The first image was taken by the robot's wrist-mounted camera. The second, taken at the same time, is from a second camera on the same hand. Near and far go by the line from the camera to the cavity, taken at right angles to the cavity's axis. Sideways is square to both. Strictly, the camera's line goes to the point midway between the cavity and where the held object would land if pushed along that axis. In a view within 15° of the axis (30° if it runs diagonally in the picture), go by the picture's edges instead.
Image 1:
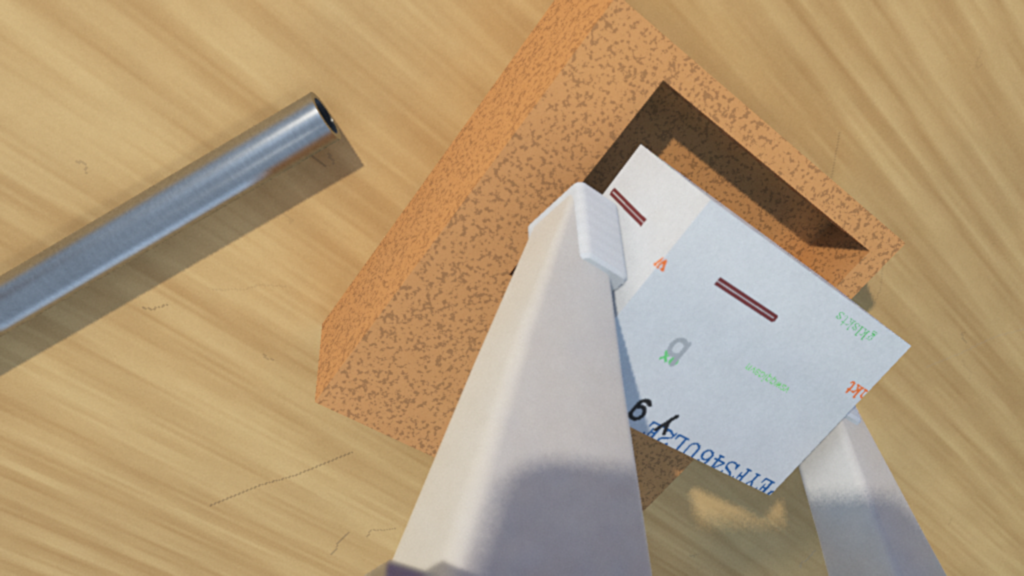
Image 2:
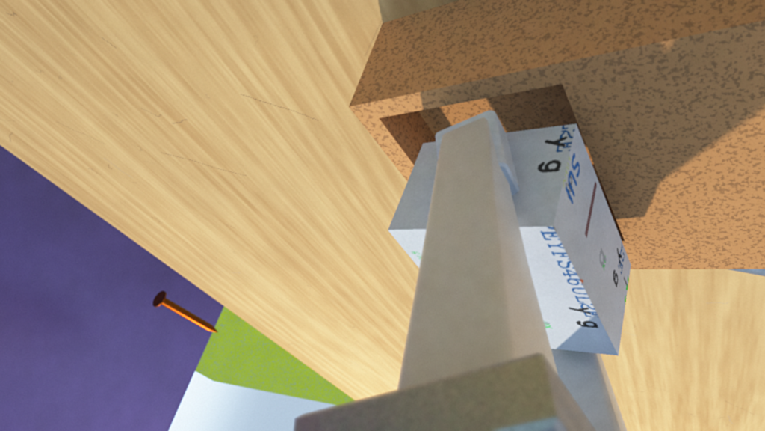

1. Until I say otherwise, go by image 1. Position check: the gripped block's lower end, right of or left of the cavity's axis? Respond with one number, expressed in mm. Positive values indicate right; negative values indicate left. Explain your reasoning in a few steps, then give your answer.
Leading end at (677, 293), cavity at (696, 262)
Gap along the axis ≈ 5.8 mm
Pushed straight in, it lands at (666, 278)
Its miss has a component of 33.6 px left
Scale that way ≈ 5.29 px/mm
Offset = 33.6 / 5.29 = 6.4 mm
So: -6.4

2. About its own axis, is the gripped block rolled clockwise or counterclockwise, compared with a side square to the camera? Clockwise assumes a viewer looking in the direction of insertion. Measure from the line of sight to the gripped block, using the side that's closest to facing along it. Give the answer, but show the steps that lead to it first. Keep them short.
Across its leading end, its midline runs from (618, 364) to (739, 217)
Square to the camera, that would run from (605, 355) to (751, 228)
So it's rolled about 12° counterclockwise
So: counterclockwise

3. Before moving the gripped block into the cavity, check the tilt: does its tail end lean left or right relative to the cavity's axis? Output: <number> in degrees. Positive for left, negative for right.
-3

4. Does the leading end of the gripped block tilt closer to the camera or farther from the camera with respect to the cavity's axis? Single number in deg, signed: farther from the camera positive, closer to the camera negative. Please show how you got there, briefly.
If it were straight, the gripped block would be seen about 36° from end-on
It's seen about 39° from end-on
Its tail end leans 39 - 36 = 3° farther from the camera, so its leading end points closer to the camera
So: -3

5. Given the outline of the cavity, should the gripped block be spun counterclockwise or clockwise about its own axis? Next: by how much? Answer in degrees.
clockwise, 1°
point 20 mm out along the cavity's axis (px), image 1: (741, 314)
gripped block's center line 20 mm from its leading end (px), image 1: (729, 350)
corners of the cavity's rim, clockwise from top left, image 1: (663, 80), (869, 251), (722, 404), (508, 274)
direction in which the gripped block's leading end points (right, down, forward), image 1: [-0.24, -0.46, 0.85]
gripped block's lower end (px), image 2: (531, 206)
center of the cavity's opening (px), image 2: (508, 182)
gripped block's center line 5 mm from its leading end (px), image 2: (526, 223)
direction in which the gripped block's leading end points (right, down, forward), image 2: [0.33, -0.80, 0.50]
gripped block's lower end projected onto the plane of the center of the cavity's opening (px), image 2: (534, 187)

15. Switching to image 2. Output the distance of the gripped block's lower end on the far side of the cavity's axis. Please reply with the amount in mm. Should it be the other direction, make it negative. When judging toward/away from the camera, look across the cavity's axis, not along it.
-0.1
